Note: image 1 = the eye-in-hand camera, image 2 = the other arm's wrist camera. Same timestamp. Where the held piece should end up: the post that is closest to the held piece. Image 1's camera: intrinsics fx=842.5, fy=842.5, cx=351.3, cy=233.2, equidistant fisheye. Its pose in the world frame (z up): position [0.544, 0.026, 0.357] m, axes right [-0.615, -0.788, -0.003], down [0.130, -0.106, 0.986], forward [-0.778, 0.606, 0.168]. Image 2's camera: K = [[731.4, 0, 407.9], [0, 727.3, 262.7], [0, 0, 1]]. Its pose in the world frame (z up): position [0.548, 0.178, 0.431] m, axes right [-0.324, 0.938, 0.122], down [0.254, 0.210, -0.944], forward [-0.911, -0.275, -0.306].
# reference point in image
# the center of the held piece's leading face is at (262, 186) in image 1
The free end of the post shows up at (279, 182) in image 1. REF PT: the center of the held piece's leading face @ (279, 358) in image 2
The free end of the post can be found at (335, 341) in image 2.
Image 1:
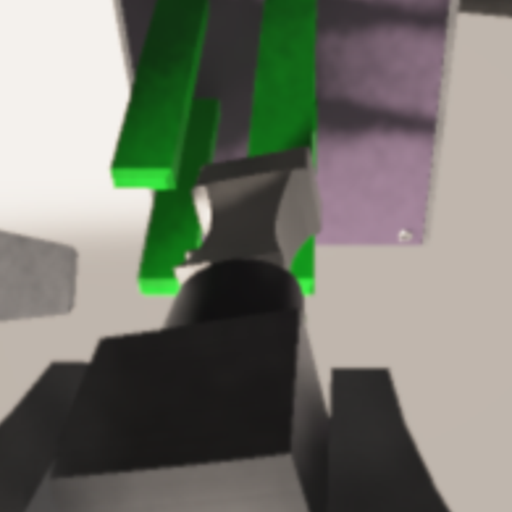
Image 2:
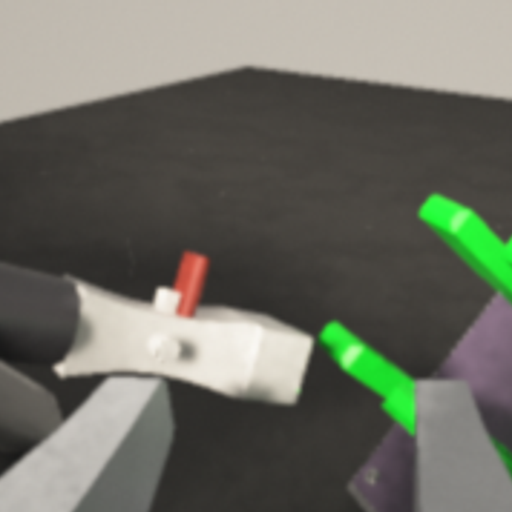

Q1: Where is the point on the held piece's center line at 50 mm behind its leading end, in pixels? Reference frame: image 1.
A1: (227, 361)

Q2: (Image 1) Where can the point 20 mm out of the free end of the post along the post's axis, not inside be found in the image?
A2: (274, 266)

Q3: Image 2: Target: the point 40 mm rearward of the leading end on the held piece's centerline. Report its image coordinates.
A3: (36, 318)

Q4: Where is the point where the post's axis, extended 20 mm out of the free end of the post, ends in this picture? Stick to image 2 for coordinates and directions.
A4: (259, 286)

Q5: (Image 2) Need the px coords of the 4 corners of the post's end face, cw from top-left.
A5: (328, 326), (351, 346), (342, 357), (320, 336)

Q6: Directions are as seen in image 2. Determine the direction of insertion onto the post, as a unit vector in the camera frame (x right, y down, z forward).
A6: [0.59, 0.53, 0.60]

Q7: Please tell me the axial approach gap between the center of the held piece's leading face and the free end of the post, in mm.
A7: 9 mm

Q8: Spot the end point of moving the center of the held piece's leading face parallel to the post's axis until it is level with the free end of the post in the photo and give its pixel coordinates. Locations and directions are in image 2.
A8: (313, 380)

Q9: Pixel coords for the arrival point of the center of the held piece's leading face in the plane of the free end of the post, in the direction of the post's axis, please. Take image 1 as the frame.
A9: (265, 150)

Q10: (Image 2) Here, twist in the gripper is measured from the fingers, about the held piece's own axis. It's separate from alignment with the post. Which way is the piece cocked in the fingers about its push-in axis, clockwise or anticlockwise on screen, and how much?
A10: anticlockwise, 11°

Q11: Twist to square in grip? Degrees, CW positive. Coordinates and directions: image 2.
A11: +11°

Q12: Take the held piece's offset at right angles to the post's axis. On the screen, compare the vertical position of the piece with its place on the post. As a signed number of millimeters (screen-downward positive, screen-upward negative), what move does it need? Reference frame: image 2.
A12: -8 mm

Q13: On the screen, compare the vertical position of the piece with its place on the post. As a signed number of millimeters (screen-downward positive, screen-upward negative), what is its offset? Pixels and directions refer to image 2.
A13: +8 mm

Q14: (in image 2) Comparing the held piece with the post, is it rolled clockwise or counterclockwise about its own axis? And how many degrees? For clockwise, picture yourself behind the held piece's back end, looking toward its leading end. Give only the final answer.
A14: counterclockwise, 11°

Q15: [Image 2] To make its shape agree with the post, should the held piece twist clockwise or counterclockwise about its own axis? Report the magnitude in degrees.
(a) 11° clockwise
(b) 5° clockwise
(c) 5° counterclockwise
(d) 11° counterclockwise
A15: a

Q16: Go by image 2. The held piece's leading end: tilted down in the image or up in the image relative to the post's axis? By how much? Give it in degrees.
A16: up, 20°

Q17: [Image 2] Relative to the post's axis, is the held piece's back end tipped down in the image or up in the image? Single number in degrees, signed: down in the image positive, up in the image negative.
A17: 20
